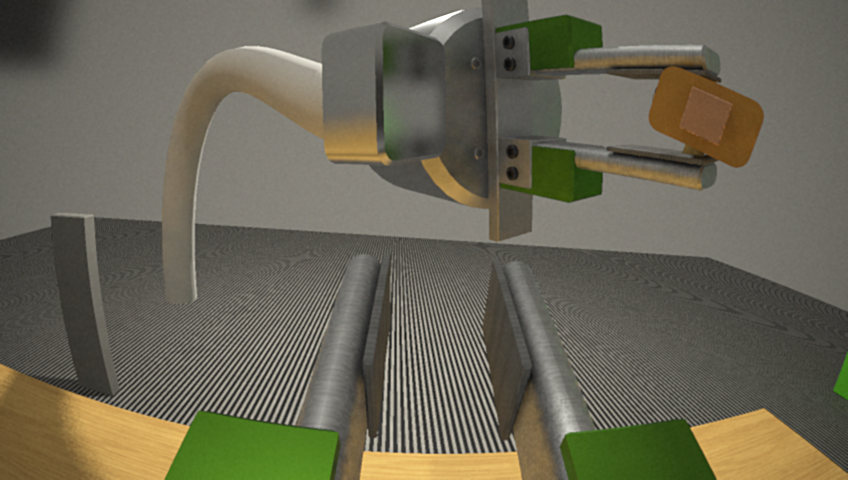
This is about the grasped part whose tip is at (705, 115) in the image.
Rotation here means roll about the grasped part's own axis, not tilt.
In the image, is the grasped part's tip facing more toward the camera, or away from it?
toward

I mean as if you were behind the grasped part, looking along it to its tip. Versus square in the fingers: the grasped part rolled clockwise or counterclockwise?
counterclockwise

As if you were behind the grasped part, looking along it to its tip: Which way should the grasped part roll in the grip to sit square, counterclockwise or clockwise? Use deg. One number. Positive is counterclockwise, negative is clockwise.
-17.8
